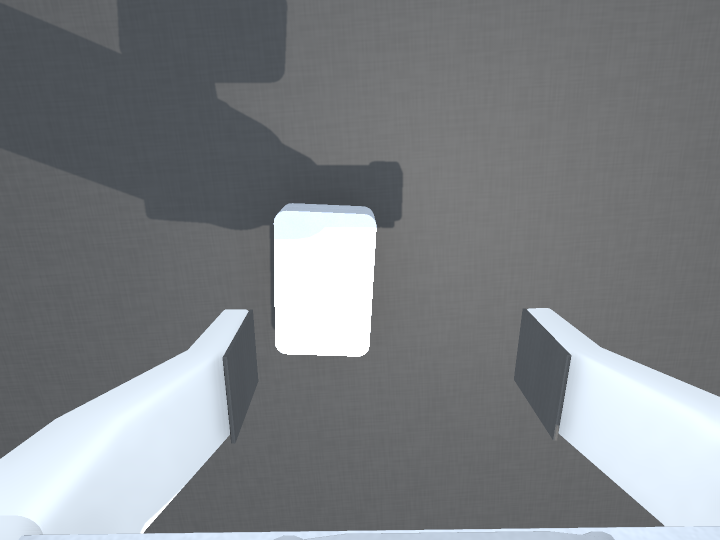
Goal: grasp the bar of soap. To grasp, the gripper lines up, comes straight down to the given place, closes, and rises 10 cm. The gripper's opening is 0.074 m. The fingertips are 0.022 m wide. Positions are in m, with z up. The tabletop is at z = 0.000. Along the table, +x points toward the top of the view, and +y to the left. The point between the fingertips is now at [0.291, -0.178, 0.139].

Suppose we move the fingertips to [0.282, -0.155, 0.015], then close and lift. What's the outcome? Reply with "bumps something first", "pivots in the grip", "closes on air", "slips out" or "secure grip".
secure grip

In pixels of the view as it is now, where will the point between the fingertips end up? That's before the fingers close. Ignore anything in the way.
[329, 256]

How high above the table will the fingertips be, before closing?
0.015 m

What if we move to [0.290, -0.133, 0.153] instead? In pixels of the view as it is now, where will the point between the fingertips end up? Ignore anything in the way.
[211, 375]

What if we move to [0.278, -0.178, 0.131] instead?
[384, 372]

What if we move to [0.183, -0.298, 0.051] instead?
[588, 446]

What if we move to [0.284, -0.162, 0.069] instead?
[337, 285]

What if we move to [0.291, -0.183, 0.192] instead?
[441, 493]

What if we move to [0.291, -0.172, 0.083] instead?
[361, 280]

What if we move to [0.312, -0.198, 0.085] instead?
[429, 230]

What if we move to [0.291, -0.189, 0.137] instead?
[426, 341]
